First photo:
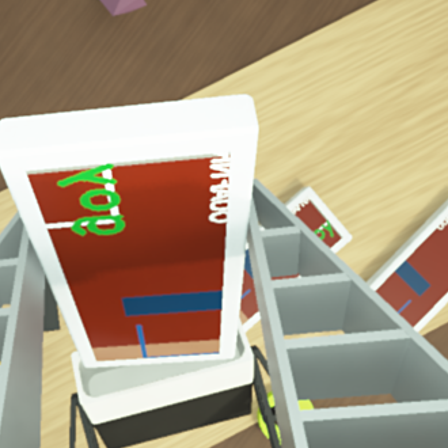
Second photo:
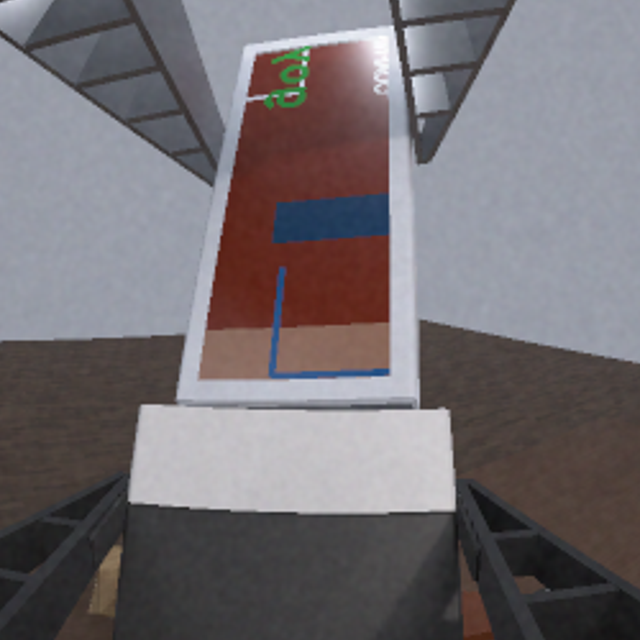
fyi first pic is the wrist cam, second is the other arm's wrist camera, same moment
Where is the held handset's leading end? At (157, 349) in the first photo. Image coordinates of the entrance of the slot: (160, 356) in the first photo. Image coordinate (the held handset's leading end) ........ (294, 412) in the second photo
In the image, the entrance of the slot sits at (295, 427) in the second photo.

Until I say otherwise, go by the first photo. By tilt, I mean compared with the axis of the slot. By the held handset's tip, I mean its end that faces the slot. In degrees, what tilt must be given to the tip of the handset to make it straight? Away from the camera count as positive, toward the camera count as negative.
-3°

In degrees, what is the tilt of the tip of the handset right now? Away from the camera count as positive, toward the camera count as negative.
+3°

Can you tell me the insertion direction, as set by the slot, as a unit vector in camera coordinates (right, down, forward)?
[0.17, 0.58, 0.79]

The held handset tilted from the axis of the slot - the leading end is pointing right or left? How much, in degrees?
Left, 2°

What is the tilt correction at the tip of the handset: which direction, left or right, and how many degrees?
Right, 2°

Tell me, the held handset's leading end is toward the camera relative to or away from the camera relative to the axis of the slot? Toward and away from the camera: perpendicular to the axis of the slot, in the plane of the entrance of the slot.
Away

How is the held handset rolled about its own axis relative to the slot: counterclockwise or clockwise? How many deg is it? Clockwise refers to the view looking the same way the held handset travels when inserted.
Clockwise, 11°

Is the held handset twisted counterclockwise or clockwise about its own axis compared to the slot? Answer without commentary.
Clockwise

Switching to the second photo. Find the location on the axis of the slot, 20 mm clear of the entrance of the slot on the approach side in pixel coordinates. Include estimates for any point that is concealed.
(298, 332)

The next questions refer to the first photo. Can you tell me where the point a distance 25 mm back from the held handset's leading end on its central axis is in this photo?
(152, 315)

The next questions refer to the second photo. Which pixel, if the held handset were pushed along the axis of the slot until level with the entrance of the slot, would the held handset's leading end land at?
(293, 428)

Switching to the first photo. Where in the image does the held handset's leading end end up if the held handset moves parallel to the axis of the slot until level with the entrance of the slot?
(158, 353)

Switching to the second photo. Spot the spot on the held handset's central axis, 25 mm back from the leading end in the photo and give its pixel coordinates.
(303, 297)

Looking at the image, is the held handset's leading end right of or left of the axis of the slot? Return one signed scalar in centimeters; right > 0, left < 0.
-0.02

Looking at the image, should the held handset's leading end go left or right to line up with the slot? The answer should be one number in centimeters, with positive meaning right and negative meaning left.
0.02
